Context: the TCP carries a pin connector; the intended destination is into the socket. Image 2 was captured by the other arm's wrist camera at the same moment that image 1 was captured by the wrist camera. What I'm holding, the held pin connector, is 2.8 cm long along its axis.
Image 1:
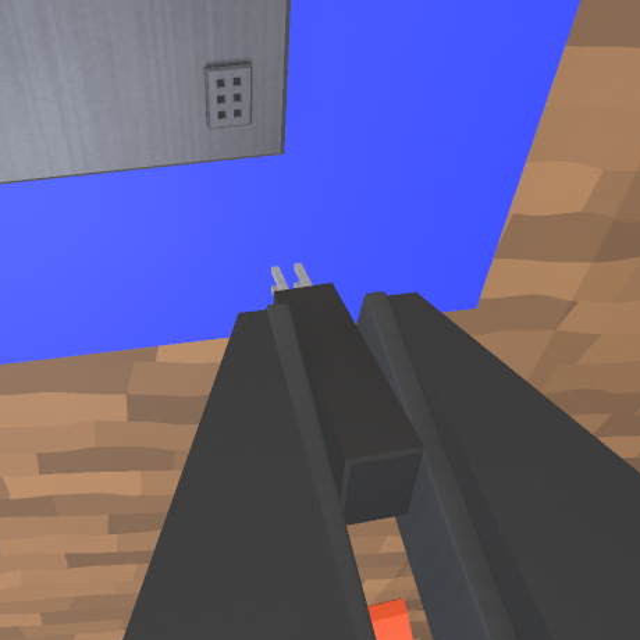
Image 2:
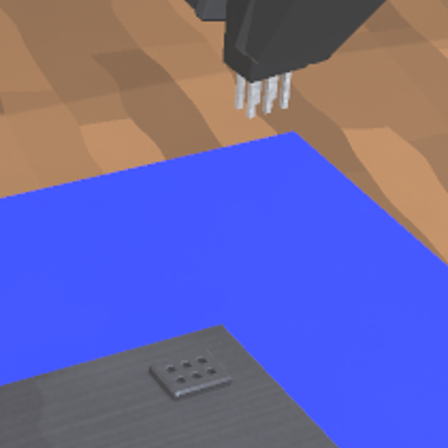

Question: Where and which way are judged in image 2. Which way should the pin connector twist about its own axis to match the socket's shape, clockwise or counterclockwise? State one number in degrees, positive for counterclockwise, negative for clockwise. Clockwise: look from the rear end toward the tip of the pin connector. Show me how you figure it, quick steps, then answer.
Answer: Across its tip, its midline runs from [241, 112] to [280, 101]
Matched to the socket, that would run from [241, 112] to [280, 101]
So it's rolled about 0°
=> 0

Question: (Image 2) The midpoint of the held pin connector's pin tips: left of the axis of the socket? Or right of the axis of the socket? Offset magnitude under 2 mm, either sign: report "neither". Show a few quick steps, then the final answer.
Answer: Tip at [261, 107], socket at [191, 369]
Gap along the axis ≈ 42.2 mm
Pushed straight in, it lands at [210, 363]
Its miss has a component of 17.7 px right
Scale that way ≈ 7.16 px/mm
Offset = 17.7 / 7.16 = 2.5 mm
=> right

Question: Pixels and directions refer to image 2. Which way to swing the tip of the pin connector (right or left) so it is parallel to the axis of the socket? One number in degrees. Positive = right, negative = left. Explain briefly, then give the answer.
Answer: Tip at [261, 107]
10 mm back along its center line: [267, 36]
If it were straight, that would be at [274, 37]
The difference has a component of 7.5 px left
At about 8.16 px/mm, that's 7.5 / 8.16 = 0.9 mm
Its rear end leans asin(0.9 / 10) = 5° that way, so its tip points right
=> -5

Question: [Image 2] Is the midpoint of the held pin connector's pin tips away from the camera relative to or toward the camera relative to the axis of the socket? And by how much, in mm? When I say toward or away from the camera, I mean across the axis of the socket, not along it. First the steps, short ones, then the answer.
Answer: Image 2: tip at [261, 107], socket at [191, 369]
Image 1: tip at [285, 286], socket at [229, 98]
Let g be the gap along the axis, d the offset away from image 2's camera, and s the offset to the right in image 2
s ≈ 2.5 mm
In image 2 it looks 34.3 mm out along the axis: 0.78 g + 0.62 d = 34.3
In image 1 it looks -0.9 mm across the axis (right is positive): 0.55 d - 0.84 s = -0.9
Solving: g = 42.2 mm, d = 2.2 mm
=> away, 2.2 mm

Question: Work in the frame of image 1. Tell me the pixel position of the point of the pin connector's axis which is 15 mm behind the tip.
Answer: [327, 377]

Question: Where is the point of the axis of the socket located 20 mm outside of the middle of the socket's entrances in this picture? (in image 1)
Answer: [251, 162]

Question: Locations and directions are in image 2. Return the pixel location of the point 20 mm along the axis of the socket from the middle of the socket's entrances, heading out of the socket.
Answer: [213, 254]

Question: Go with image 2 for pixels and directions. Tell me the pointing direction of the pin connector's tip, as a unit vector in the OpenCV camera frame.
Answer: [0.00, 0.80, 0.60]

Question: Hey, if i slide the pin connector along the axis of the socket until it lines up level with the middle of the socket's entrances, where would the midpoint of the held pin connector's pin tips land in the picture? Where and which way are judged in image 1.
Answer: [230, 118]
